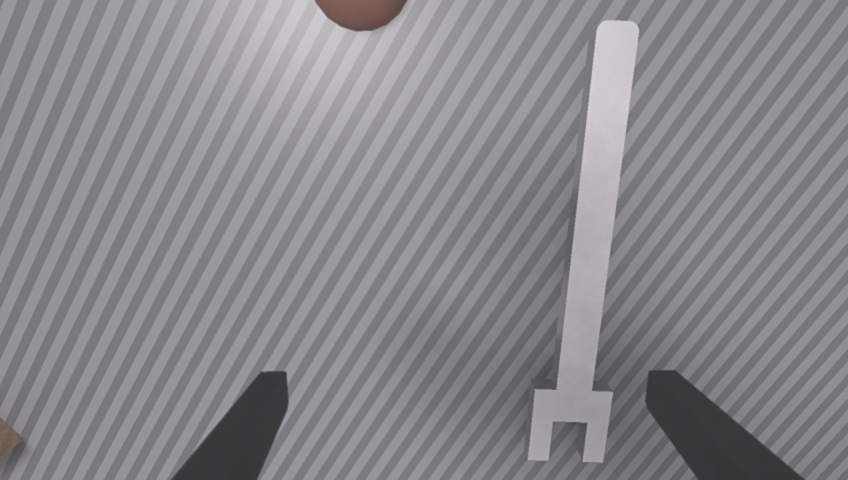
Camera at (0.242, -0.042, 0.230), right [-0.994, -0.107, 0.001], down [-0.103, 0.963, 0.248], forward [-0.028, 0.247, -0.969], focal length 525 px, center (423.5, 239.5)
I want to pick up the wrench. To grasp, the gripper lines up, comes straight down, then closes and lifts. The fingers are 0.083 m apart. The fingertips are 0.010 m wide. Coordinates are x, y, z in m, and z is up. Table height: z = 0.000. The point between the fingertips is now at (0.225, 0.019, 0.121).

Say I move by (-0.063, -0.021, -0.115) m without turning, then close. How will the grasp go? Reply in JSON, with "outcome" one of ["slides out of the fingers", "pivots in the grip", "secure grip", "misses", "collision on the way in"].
{"outcome": "secure grip"}

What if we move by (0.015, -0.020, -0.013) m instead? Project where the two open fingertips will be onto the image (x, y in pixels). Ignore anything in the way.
(242, 280) and (581, 279)
